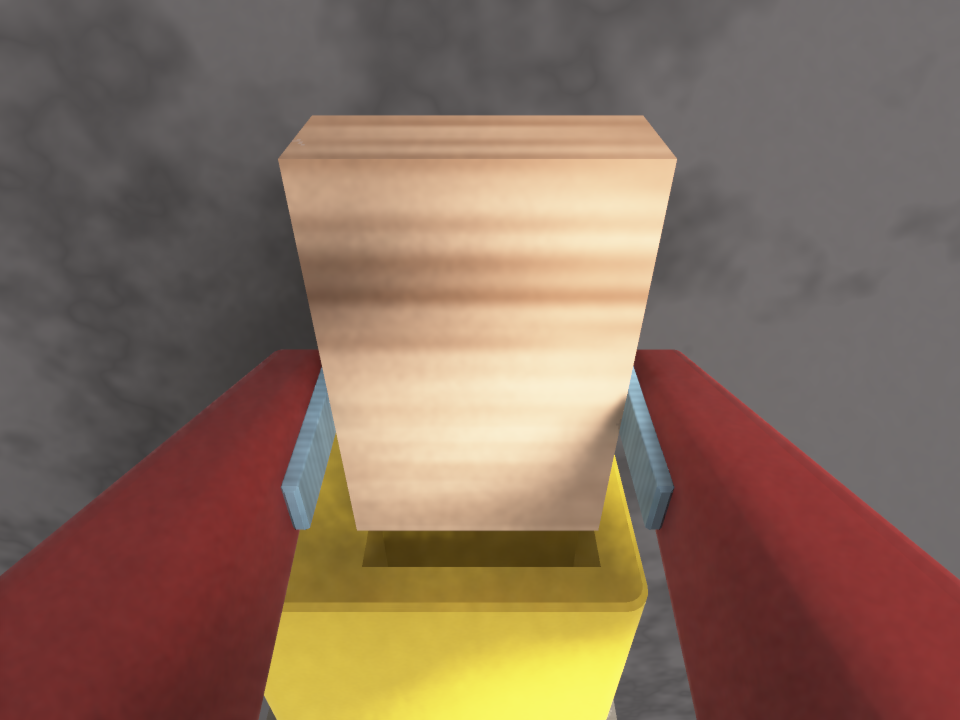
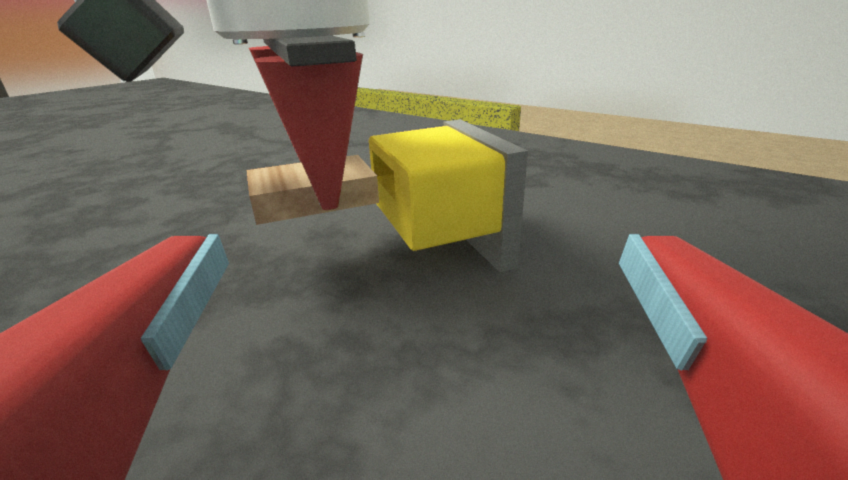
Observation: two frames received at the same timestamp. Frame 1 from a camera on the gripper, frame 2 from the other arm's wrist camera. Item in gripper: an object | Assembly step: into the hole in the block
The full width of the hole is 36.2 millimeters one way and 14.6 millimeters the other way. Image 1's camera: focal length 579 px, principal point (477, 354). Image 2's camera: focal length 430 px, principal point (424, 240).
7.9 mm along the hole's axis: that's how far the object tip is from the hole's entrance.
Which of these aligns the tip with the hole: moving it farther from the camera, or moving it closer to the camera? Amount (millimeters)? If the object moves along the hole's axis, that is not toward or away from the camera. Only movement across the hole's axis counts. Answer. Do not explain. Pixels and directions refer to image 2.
Farther, 0.5 mm
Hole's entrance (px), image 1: (481, 526)
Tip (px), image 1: (477, 493)
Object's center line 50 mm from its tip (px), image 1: (477, 174)
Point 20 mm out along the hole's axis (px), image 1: (481, 439)
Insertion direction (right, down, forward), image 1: [0.00, 0.79, 0.61]
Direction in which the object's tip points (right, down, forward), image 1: [0.00, 0.79, 0.61]
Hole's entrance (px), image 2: (383, 174)
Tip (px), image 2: (368, 177)
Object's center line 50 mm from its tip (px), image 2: (260, 194)
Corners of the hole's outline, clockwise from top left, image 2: (372, 150), (393, 171), (395, 201), (374, 176)
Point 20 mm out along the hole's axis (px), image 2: (343, 180)
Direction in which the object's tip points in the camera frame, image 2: [0.93, -0.20, 0.31]
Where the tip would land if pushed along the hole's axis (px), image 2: (383, 175)
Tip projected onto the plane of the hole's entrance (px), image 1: (477, 525)

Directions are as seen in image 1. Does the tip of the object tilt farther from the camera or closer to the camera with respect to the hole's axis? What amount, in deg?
Farther, 0.1 degrees
